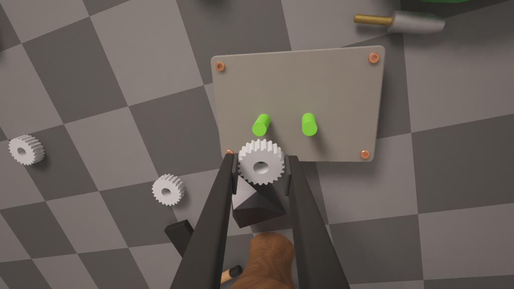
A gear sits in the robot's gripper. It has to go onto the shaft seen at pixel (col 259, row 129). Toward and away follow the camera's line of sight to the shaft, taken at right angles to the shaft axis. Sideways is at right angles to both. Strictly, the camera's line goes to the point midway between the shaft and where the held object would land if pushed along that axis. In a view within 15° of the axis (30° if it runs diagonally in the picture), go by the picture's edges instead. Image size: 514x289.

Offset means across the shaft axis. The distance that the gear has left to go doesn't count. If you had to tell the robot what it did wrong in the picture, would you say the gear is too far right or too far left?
I'd say it's too far right.

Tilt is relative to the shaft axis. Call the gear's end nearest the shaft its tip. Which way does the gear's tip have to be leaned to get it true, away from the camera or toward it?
Away

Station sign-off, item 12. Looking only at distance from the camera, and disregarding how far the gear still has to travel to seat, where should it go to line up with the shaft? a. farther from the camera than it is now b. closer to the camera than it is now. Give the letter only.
b

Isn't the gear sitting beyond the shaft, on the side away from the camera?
Yes

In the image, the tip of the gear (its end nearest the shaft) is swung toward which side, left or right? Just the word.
left

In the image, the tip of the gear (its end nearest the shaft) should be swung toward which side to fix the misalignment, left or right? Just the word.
right
